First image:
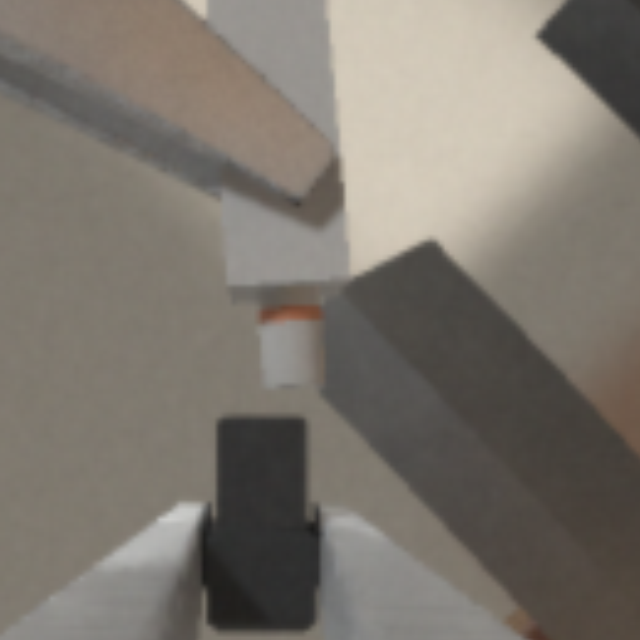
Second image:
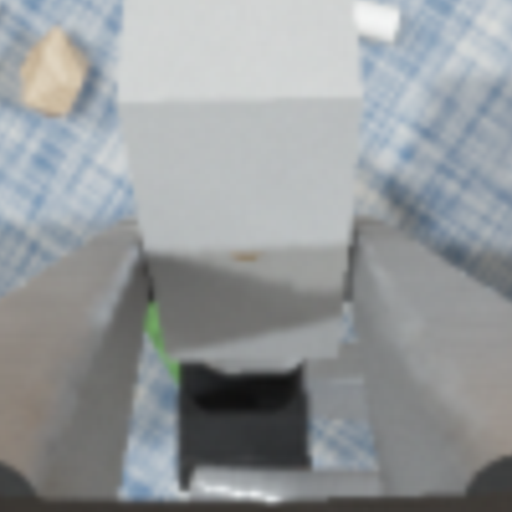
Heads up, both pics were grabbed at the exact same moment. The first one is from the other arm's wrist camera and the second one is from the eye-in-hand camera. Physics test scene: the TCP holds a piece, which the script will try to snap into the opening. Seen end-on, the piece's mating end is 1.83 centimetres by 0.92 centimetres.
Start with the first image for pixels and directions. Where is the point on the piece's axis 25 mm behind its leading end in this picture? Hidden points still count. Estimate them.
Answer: (281, 222)
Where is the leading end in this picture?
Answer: (294, 387)
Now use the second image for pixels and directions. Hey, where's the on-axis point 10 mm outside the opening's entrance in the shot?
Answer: (241, 358)
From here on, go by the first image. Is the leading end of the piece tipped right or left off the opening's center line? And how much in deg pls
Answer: 4° right
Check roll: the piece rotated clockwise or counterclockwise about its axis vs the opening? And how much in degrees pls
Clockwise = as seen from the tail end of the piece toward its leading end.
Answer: 0°
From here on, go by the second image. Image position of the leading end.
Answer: (253, 349)
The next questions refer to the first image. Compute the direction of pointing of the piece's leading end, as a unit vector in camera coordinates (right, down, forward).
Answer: [0.07, 0.99, 0.08]
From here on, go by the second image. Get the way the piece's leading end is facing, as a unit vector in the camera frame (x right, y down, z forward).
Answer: [0.02, 0.54, 0.84]
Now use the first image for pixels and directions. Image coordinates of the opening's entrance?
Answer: (262, 417)
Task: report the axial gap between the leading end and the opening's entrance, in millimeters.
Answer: 5
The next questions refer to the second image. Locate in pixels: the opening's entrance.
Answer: (242, 386)
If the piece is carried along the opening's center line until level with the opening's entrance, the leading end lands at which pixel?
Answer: (253, 362)
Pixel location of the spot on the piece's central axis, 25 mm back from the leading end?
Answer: (250, 280)
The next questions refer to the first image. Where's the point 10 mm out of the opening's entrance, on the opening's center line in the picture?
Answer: (262, 351)
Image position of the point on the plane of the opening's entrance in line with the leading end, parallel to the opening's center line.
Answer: (294, 417)
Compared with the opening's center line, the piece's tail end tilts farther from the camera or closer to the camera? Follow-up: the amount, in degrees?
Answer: 1° farther
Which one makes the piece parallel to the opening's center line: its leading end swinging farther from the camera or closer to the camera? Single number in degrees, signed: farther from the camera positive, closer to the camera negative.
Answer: +1
